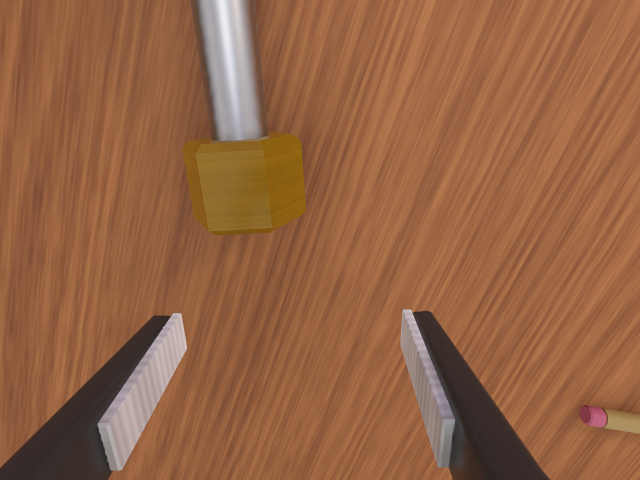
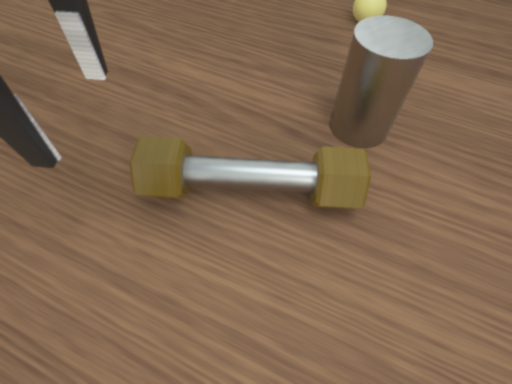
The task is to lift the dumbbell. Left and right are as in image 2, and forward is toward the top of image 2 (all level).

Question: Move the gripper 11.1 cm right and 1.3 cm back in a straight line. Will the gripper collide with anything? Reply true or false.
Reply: false
